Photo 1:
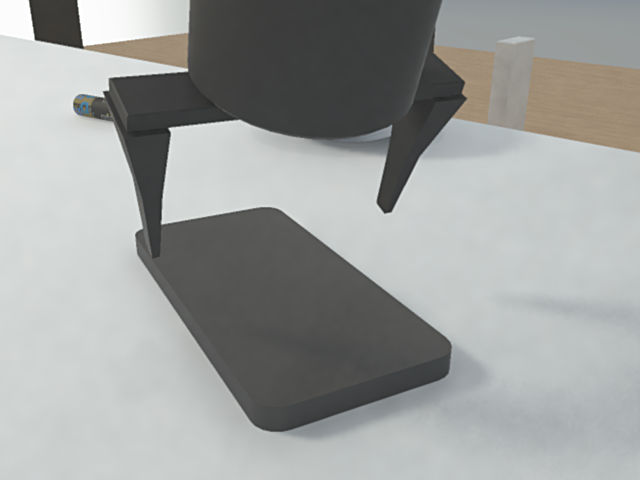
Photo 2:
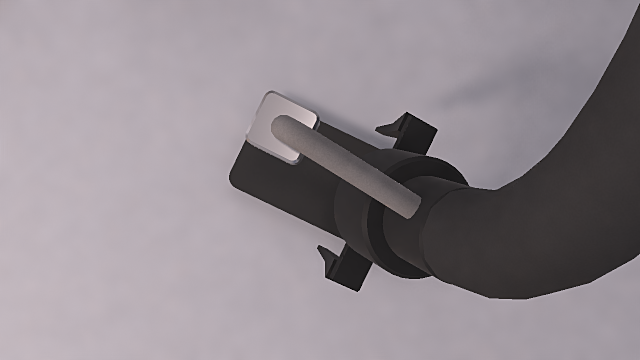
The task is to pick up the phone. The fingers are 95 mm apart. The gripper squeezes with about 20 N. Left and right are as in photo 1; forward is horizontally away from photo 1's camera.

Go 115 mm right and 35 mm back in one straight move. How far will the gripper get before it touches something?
All the way
